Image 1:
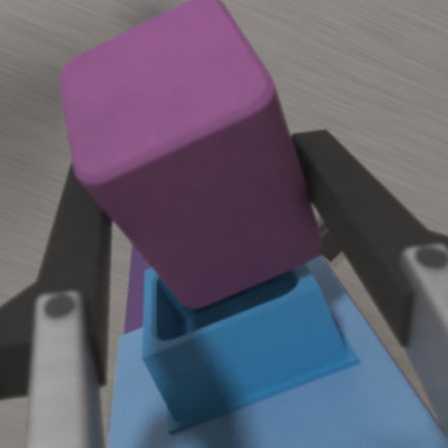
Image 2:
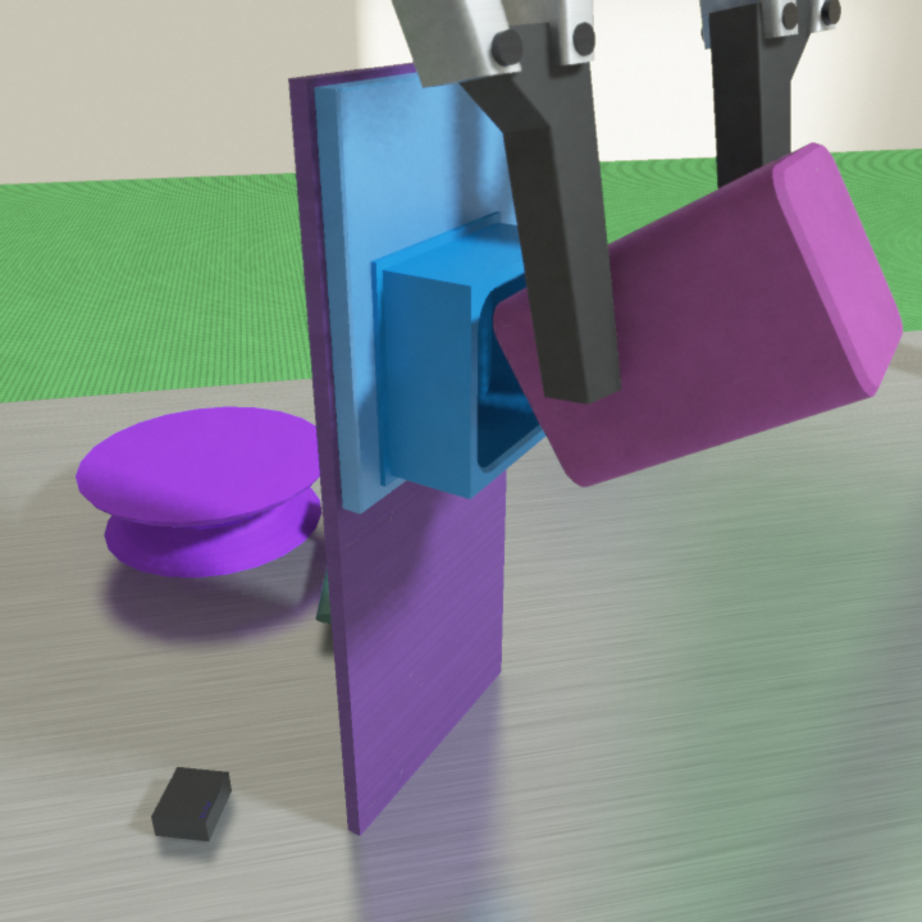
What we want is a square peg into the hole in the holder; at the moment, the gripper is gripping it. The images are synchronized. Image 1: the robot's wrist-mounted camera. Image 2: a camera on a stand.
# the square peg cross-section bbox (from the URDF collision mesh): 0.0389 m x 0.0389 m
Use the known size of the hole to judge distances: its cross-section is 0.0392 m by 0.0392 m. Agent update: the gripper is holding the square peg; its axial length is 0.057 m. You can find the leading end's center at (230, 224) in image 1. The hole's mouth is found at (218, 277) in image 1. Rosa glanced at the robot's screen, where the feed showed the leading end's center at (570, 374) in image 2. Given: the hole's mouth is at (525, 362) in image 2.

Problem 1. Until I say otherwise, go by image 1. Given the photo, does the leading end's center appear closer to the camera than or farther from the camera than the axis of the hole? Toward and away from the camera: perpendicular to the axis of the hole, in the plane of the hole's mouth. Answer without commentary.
Closer
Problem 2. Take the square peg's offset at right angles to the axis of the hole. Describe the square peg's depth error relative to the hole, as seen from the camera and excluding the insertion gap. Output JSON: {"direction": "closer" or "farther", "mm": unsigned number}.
{"direction": "closer", "mm": 4.3}
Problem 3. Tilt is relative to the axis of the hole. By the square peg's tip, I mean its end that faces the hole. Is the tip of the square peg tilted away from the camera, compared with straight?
Yes
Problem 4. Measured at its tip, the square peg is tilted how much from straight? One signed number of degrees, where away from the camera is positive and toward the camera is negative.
+32°
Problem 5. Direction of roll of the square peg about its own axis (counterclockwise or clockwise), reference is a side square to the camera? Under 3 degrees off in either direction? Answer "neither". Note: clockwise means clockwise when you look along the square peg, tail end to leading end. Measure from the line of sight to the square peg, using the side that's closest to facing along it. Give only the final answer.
Clockwise
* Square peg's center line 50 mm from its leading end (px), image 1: (163, 99)
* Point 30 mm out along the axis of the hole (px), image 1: (176, 185)
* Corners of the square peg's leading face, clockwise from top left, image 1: (154, 202), (268, 150), (325, 252), (187, 311)
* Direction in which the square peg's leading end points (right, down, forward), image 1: [0.36, 0.61, 0.71]
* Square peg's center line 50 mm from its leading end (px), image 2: (810, 275)
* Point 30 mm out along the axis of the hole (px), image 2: (655, 390)
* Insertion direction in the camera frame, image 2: [-0.85, -0.24, 0.46]
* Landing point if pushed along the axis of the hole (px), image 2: (504, 359)
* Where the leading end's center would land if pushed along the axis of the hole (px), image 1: (251, 271)
